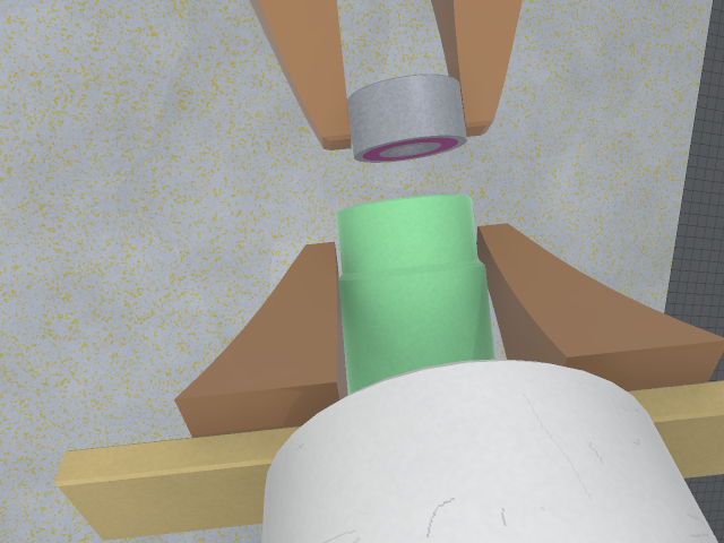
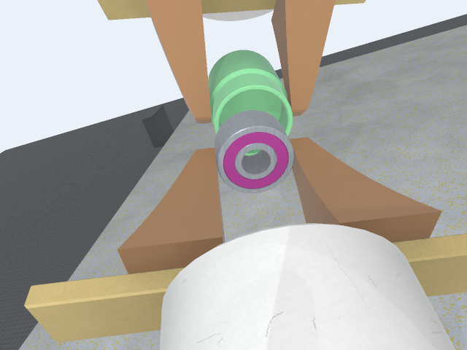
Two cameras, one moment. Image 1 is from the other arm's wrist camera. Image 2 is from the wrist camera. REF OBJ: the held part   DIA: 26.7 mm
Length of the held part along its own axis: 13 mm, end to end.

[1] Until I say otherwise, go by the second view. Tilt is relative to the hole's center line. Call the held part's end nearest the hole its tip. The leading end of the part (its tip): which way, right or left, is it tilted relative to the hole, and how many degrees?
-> Left, 2°
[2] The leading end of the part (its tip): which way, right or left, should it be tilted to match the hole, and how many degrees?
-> Right, 2°
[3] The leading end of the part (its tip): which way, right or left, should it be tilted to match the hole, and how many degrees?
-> Right, 2°
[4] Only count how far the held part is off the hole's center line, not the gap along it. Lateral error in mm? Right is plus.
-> -4 mm
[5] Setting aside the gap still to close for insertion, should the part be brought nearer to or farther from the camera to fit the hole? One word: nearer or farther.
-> nearer
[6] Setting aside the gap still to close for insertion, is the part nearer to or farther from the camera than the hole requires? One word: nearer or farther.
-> farther
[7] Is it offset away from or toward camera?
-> Away
